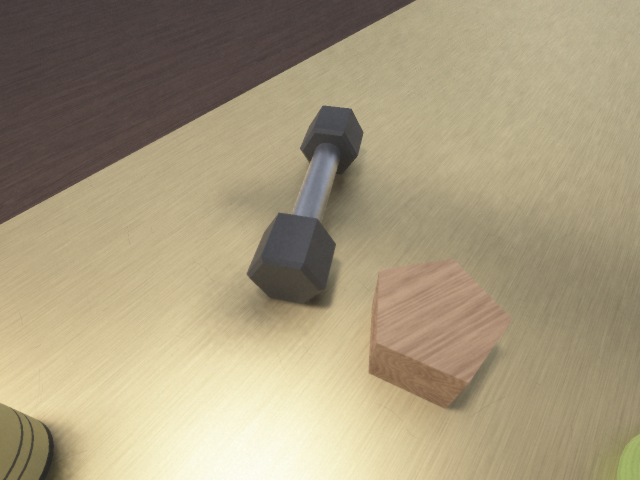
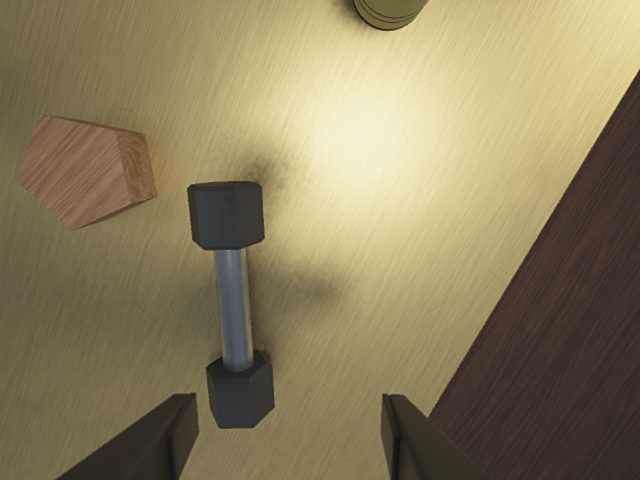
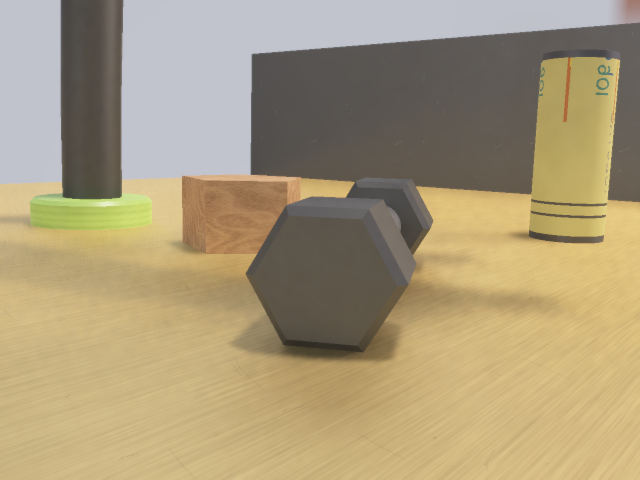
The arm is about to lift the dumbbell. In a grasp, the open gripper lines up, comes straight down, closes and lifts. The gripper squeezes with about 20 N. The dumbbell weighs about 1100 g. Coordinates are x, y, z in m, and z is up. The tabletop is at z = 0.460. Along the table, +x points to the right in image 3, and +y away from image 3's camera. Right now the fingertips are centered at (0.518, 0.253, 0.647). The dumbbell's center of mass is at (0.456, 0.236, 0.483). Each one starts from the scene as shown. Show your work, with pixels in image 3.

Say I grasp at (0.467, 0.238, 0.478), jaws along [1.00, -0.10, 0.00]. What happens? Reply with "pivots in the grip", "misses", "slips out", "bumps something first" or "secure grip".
Open fingertips: (322, 249) and (455, 254)
Their height above the table: 0.018 m
Way in: clear.
The fingers overlap it by 0.018 m from their tips.
Width at the pads: 0.025 m
Once gripped, the pads press on it about 5° from head-on.
Weight: about 1100 g
Center of mass: (365, 239), 0.003 m horizontally from the middle of where it's gripped
The pads can hold that.
Answer: secure grip

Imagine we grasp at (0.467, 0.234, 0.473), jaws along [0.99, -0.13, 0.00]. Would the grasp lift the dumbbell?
Open fingertips: (323, 260) and (457, 266)
Their height above the table: 0.013 m
Way in: clear.
The fingers overlap it by 0.022 m from their tips.
Width at the pads: 0.024 m
Once gripped, the pads press on it head-on.
Weight: about 1100 g
Center of mass: (365, 239), 0.000 m horizontally from the middle of where it's gripped
The pads can hold that.
Answer: Yes

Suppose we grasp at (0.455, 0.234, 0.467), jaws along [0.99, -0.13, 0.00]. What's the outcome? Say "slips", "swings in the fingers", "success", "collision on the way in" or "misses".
Open fingertips: (297, 271) and (430, 278)
Their height above the table: 0.007 m
Way in: clear.
The fingers overlap it by 0.028 m from their tips.
Width at the pads: 0.024 m
Once gripped, the pads press on it about 5° from head-on.
Weight: about 1100 g
Center of mass: (365, 239), 0.002 m horizontally from the middle of where it's gripped
The pads can hold that.
Answer: success
